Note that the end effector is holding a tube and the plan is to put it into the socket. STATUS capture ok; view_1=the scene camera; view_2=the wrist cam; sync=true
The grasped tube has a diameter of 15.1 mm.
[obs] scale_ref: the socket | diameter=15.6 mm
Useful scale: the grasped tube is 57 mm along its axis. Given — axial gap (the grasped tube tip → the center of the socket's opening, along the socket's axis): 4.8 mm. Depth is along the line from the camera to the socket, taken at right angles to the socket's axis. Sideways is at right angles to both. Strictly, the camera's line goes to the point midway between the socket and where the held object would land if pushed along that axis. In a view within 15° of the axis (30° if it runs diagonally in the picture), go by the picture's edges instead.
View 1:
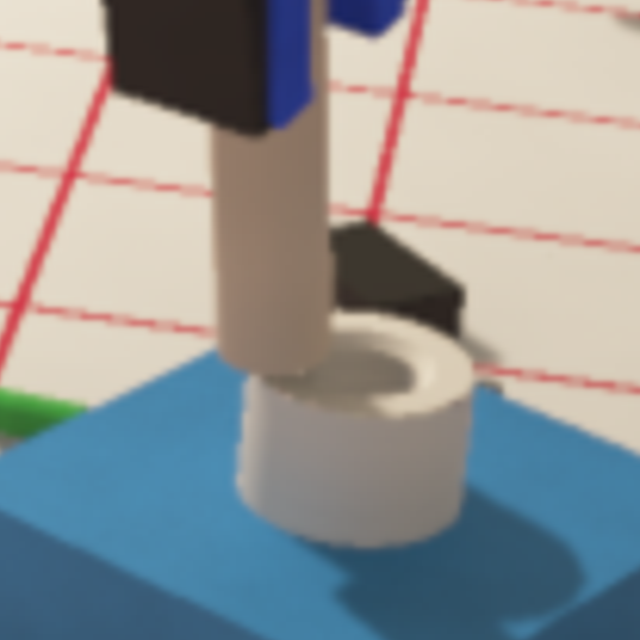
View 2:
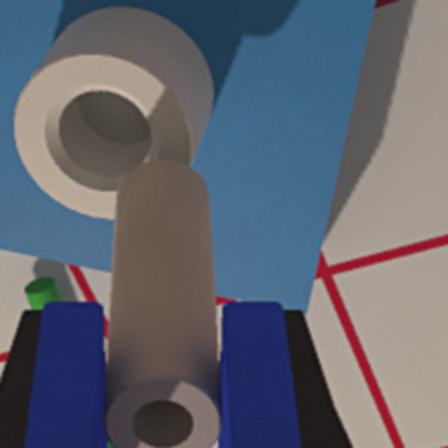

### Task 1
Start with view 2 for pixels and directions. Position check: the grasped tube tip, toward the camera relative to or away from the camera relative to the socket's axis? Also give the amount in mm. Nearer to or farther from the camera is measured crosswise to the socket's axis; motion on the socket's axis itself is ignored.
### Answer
Away, 3 mm

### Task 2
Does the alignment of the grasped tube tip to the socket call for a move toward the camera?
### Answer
Yes

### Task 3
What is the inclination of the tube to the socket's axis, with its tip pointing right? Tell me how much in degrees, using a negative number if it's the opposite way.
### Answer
-11

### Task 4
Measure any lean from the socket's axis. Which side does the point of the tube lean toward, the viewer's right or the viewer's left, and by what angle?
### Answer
The viewer's left, 11°

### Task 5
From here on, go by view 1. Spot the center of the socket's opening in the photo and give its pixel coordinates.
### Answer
(363, 362)

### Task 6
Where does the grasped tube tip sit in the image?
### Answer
(273, 341)

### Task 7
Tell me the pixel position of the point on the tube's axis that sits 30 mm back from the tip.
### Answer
(269, 153)

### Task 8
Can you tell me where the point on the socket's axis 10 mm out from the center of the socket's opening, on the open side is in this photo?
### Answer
(370, 295)

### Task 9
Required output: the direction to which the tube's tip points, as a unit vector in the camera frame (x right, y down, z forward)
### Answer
[0.06, 0.83, 0.56]

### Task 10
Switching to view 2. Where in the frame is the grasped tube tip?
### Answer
(162, 201)

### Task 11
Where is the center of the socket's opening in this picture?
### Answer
(102, 139)

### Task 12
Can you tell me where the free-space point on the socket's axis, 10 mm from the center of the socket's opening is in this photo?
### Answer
(86, 167)

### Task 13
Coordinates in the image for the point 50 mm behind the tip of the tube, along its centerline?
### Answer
(162, 390)

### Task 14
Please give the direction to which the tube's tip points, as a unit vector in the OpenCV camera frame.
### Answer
[0.00, -0.57, 0.82]

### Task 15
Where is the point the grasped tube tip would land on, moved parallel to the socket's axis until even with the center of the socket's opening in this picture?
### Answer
(168, 187)

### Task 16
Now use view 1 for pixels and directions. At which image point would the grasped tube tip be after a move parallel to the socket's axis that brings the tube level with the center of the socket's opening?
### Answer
(270, 374)

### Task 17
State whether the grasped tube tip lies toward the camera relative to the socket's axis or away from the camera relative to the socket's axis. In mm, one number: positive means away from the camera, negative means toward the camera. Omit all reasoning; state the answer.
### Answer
-6

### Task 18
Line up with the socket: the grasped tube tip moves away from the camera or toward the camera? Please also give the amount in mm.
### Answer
Away, 6 mm

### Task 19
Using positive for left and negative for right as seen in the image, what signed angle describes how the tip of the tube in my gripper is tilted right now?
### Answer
-6°
